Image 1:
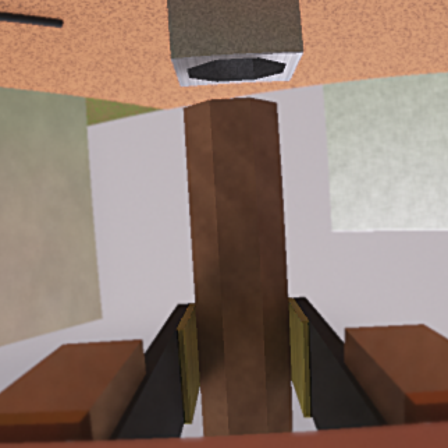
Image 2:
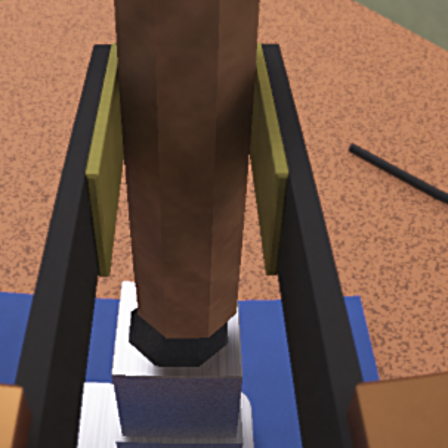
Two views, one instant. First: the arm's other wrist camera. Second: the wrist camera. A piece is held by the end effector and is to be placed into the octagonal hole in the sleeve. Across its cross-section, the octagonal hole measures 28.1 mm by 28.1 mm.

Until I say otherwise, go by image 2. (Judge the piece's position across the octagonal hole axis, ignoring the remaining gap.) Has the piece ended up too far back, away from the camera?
Yes

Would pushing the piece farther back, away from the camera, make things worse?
Yes

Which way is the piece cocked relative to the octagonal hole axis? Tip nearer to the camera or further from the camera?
Further

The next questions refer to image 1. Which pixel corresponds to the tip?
[230, 108]

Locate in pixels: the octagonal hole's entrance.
[236, 70]

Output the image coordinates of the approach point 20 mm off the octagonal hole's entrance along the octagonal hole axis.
[241, 136]

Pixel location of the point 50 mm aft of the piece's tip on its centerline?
[240, 277]

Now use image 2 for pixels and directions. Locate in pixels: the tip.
[186, 298]

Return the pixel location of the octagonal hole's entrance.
[178, 327]

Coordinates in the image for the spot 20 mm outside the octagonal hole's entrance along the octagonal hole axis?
[177, 283]

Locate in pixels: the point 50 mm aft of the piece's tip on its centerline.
[186, 166]

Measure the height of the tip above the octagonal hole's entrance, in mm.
11 mm

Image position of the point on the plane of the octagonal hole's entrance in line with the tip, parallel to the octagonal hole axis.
[187, 322]

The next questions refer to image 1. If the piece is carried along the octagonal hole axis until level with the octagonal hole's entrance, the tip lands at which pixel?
[227, 72]

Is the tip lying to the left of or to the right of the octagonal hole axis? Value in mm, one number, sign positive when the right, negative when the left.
-3

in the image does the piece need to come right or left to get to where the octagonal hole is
right
